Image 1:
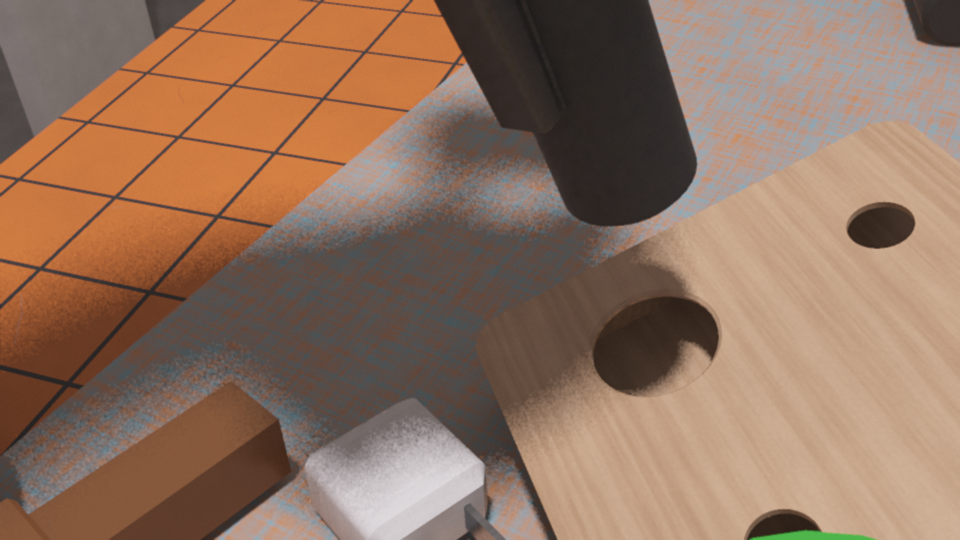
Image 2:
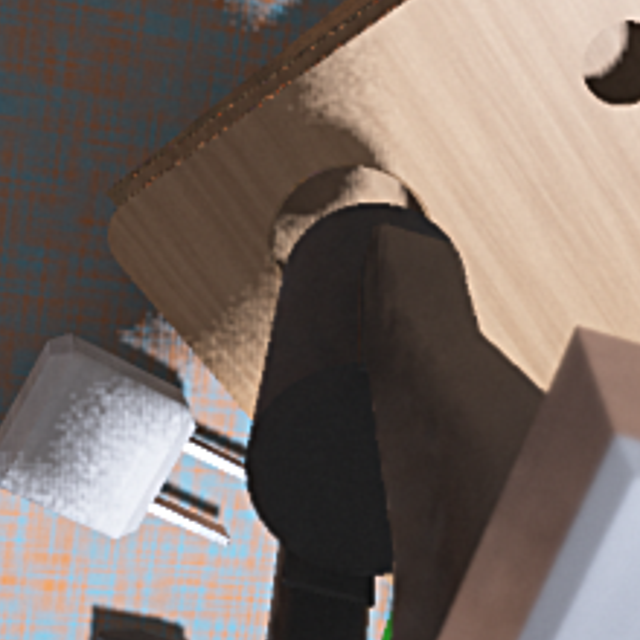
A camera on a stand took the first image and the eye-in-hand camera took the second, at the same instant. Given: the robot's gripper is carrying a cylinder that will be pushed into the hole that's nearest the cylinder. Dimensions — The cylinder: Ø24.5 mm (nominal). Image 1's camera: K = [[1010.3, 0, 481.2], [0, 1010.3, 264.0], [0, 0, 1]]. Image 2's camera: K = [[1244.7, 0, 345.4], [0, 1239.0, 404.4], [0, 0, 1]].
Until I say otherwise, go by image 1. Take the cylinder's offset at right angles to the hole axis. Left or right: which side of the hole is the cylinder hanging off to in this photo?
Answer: right

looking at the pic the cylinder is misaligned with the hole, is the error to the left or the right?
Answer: to the right

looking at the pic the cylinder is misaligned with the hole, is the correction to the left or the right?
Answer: to the left

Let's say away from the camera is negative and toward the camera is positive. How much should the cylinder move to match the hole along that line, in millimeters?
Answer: +5 mm

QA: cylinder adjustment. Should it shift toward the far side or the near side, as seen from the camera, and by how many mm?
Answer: Near side, 5 mm

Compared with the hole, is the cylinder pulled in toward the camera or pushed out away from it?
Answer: Pushed out
